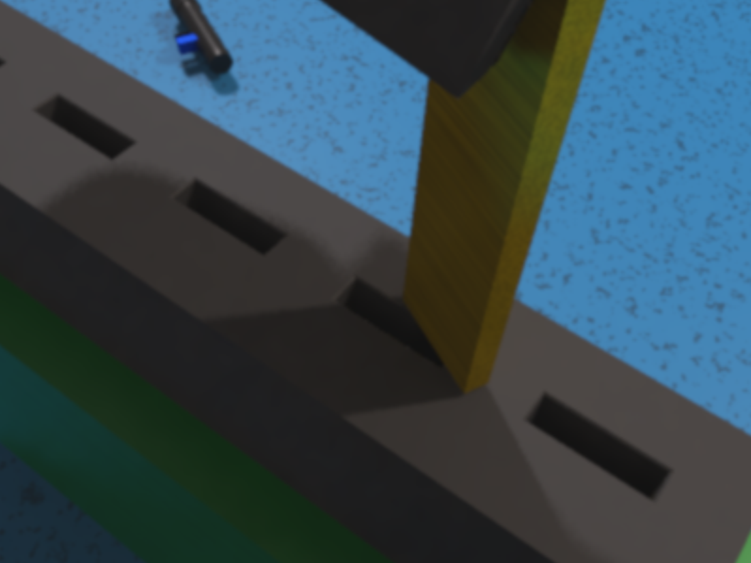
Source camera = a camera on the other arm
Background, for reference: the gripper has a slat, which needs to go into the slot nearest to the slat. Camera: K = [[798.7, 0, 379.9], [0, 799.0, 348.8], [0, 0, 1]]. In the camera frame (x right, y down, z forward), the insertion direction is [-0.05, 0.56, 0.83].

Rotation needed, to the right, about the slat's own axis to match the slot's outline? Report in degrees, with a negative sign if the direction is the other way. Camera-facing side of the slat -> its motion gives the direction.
26.4

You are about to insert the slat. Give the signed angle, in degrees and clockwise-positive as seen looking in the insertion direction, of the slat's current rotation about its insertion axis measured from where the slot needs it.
+26.4°

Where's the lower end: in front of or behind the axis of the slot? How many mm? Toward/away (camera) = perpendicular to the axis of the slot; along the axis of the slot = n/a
2.8 mm in front

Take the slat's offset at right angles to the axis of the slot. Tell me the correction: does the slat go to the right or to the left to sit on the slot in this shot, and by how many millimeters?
To the left, 7.3 millimeters

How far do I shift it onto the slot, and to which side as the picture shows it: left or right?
7.3 mm to the left
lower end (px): (443, 340)
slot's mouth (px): (397, 320)
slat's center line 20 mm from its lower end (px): (461, 251)
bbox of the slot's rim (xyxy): [334, 277, 461, 366]
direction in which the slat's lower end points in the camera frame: [-0.05, 0.56, 0.83]

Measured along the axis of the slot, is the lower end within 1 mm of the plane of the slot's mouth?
yes
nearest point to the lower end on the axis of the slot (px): (397, 318)
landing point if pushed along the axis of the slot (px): (443, 342)
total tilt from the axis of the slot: 0.0°
